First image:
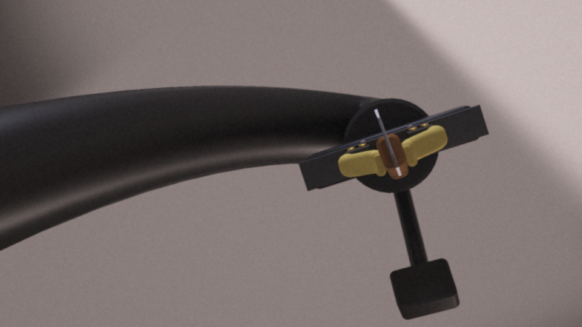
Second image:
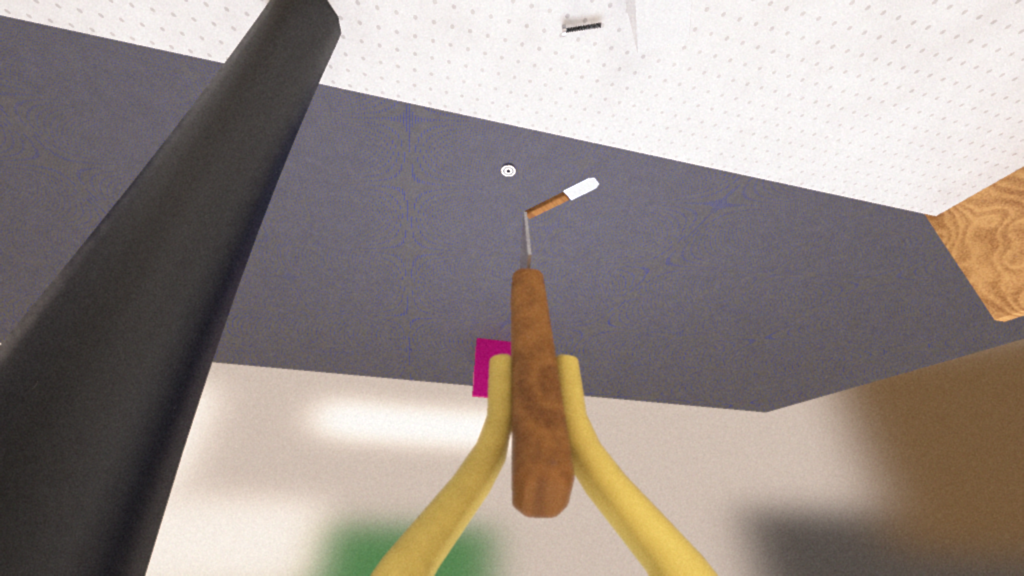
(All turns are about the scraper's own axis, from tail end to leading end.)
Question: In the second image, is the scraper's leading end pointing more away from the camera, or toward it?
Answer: away
